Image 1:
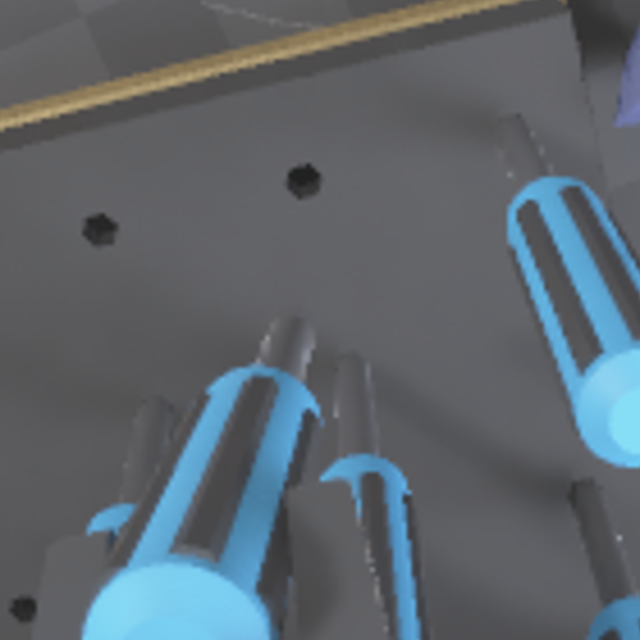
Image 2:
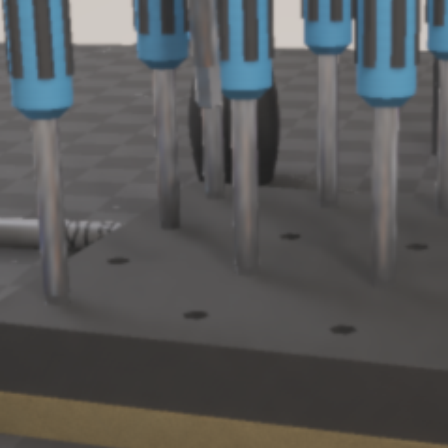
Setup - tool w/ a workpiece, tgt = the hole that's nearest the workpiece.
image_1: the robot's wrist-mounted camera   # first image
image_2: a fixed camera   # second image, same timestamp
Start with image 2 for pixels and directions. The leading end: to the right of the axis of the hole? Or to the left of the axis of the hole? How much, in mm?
right, 5 mm

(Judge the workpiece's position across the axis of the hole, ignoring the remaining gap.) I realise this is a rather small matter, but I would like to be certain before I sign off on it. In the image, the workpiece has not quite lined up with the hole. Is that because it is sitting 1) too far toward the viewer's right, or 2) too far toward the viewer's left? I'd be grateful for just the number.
1

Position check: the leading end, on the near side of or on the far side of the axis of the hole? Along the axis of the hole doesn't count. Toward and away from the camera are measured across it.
far side

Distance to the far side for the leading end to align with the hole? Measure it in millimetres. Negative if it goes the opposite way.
-4

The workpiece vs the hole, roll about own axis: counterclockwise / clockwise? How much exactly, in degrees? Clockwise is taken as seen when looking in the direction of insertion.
Hard to tell from this view: somewhere between 24° clockwise and 6° counterclockwise. A closer look or another angle would help.

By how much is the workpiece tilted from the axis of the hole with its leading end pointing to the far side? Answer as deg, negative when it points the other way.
11
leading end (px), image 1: x=295, y=322
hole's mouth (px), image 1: x=303, y=181
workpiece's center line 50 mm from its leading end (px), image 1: x=263, y=411
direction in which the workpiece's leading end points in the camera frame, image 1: [0.16, -0.14, 0.98]
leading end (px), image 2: x=209, y=104
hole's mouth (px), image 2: x=196, y=315
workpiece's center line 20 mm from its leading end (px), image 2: x=203, y=19
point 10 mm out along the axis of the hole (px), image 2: x=194, y=275
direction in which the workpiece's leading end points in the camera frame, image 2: [0.04, 0.83, 0.56]
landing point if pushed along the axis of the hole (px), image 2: x=215, y=309
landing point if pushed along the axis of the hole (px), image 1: x=295, y=214

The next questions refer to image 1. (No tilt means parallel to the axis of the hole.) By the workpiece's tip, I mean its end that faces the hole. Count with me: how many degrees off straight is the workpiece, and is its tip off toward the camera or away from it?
10 degrees, away from the camera.

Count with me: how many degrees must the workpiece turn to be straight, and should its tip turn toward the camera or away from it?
10 degrees, toward the camera.
